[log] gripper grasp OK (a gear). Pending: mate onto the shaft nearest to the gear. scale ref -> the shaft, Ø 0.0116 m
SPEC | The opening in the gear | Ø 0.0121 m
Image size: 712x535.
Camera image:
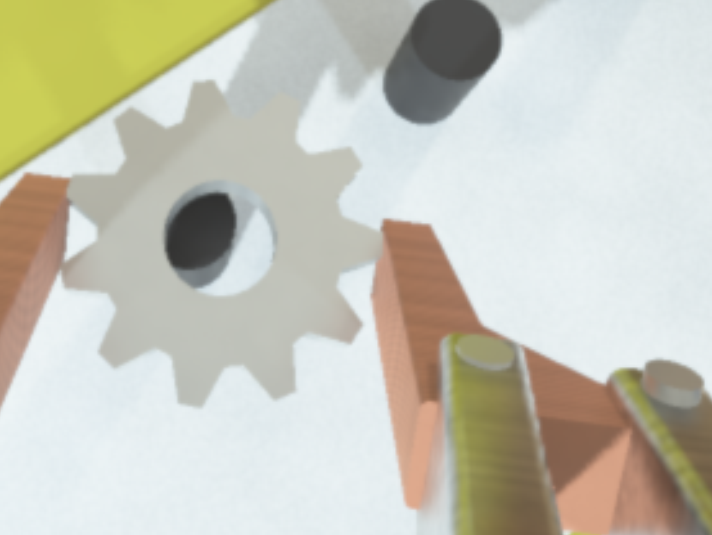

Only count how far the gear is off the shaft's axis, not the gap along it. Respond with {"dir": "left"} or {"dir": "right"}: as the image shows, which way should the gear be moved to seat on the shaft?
{"dir": "left"}
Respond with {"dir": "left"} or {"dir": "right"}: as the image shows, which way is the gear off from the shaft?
{"dir": "right"}
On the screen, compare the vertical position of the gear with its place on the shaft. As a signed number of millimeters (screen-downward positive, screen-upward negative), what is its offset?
+4.1 mm
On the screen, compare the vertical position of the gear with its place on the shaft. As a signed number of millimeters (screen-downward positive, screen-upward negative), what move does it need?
-4.1 mm
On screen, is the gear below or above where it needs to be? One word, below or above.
below
